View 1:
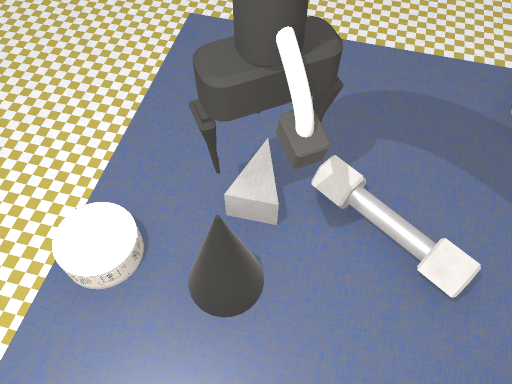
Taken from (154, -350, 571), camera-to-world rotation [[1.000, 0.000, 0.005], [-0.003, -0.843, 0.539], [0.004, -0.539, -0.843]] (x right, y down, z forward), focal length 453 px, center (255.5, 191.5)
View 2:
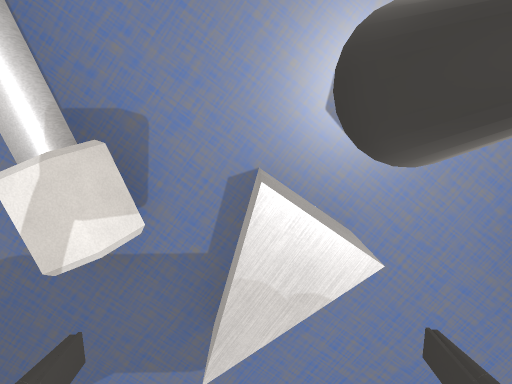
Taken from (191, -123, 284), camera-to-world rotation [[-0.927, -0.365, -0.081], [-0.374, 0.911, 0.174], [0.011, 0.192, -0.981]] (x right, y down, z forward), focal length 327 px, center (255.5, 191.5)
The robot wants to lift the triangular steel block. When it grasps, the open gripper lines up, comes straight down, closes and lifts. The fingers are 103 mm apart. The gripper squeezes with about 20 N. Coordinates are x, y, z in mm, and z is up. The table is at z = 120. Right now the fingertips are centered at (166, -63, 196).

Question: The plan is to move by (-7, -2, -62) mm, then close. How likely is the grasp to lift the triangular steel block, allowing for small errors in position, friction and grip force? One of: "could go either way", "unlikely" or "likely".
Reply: could go either way

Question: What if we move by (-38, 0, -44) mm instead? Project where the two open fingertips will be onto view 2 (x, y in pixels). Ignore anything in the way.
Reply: (216, 310) and (448, 307)

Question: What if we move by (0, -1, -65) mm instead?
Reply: (151, 258) and (357, 256)

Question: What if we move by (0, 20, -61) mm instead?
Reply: (134, 299) and (341, 297)

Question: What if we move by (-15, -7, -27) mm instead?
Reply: (163, 298) and (431, 295)

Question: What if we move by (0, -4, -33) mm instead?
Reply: (128, 285) and (385, 282)

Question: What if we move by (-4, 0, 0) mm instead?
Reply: (97, 351) and (434, 346)
